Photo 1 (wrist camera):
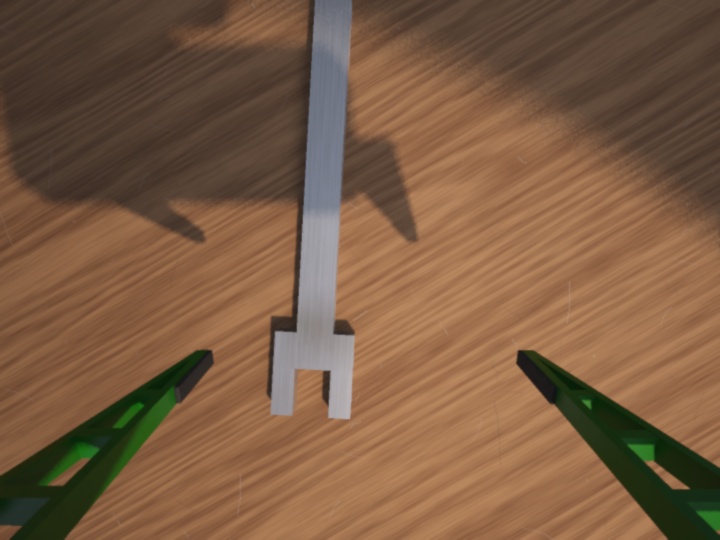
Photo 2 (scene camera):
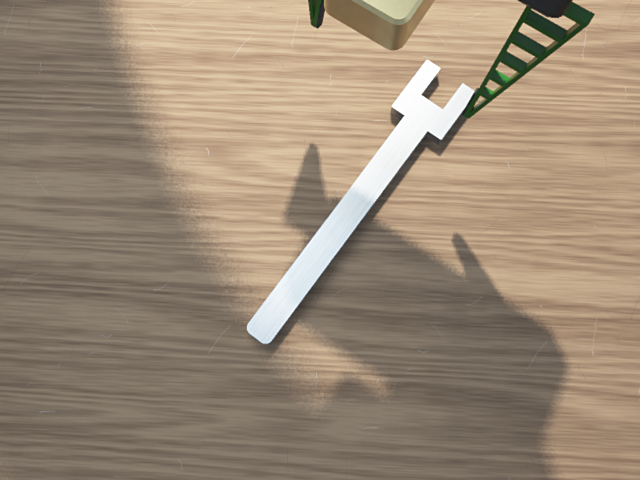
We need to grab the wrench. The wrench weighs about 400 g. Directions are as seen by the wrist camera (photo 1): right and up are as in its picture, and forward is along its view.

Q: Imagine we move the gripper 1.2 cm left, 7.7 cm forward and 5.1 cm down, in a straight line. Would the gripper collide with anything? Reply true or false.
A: true

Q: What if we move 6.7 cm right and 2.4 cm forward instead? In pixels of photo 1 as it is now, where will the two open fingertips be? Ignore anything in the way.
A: (405, 341) and (656, 341)
